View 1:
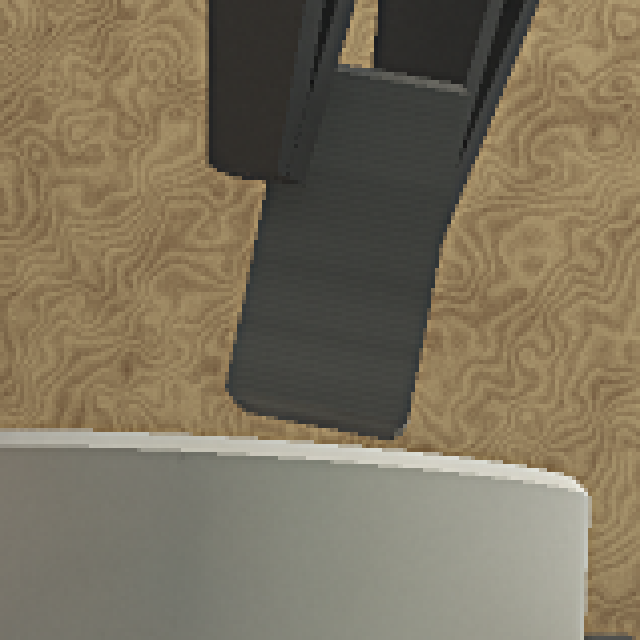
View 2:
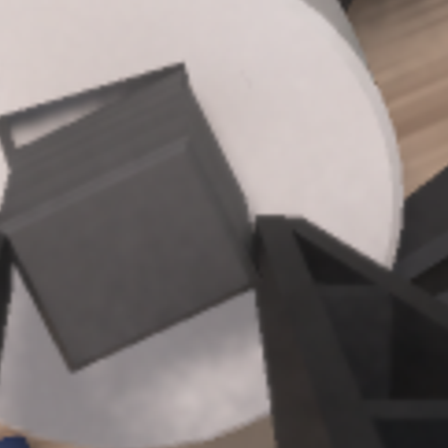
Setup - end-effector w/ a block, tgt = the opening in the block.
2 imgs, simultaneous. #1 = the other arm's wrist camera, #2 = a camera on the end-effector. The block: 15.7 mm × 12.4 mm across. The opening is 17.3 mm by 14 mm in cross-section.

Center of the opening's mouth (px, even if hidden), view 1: (318, 467)
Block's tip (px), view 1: (316, 422)
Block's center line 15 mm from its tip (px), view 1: (357, 215)
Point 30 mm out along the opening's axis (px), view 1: (344, 58)
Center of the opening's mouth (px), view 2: (111, 162)
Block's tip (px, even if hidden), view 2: (130, 171)
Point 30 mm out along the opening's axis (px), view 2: (115, 325)
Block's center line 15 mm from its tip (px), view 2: (129, 222)
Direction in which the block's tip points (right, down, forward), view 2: [0.01, -0.15, 0.99]
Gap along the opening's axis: 3.1 mm
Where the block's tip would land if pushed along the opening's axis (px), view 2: (130, 157)
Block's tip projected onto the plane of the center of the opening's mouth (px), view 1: (313, 465)

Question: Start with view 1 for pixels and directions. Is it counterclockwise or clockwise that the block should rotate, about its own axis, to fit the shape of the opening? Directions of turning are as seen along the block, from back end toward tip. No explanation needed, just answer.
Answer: Clockwise

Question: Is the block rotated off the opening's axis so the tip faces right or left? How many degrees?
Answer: 7.5 degrees left

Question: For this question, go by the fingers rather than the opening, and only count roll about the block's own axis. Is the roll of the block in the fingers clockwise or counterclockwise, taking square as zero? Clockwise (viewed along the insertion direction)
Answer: Counterclockwise

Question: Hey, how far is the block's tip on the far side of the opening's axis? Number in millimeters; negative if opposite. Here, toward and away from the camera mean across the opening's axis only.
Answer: -1.6

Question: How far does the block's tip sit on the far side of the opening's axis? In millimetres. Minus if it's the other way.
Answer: -1.6

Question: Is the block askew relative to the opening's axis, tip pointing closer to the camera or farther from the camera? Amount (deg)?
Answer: 2.2 degrees farther

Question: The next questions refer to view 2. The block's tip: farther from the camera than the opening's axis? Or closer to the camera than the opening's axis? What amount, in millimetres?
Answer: 0.4 mm closer

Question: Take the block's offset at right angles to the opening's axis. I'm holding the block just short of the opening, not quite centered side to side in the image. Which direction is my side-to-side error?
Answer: Rightward.

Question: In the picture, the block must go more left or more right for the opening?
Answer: More left
